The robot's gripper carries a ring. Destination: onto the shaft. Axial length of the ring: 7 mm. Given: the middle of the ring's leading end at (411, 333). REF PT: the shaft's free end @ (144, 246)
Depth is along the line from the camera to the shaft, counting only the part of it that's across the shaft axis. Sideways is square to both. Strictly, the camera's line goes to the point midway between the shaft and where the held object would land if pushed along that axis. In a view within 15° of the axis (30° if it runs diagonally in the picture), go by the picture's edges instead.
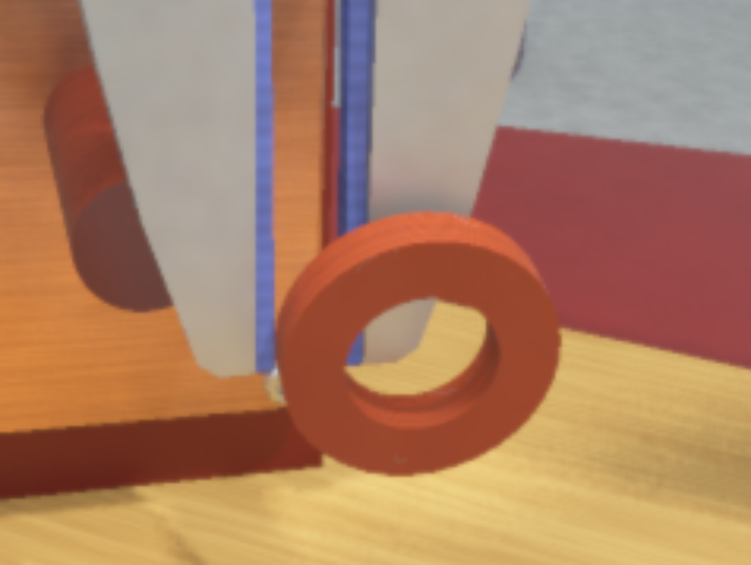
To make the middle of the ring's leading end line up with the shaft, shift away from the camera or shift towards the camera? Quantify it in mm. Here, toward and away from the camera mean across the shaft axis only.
Towards, 21.0 mm
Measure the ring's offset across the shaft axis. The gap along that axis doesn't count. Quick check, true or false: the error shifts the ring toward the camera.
False
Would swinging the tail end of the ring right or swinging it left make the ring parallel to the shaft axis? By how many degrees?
Right, 7 degrees
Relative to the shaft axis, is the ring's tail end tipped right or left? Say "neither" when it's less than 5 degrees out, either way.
Left
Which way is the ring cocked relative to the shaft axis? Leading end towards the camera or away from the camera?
Towards
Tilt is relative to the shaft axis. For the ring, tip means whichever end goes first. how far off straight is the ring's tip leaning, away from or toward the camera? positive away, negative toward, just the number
-6°
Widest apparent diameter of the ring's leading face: 277 px
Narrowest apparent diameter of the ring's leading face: 223 px
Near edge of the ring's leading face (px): (362, 224)
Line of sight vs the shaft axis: 23 degrees
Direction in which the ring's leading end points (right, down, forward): [-0.20, -0.62, 0.76]
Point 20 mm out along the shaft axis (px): (170, 323)
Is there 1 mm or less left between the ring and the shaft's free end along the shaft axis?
No
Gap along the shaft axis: 7.5 mm
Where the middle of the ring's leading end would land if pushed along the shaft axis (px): (394, 306)
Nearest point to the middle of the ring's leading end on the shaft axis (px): (153, 273)
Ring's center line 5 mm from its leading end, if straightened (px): (424, 352)
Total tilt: 9 degrees
